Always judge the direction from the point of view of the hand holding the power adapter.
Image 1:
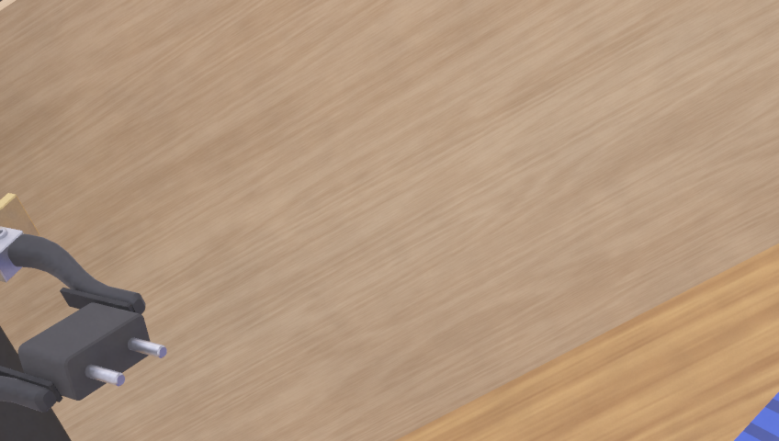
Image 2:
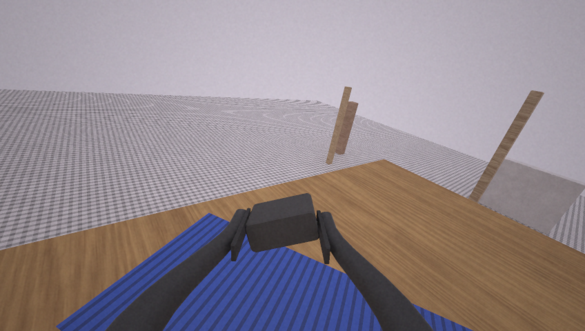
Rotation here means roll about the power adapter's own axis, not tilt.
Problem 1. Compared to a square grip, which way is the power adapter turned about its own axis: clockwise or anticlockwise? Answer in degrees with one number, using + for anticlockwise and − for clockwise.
15
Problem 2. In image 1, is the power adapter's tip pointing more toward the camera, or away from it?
Toward
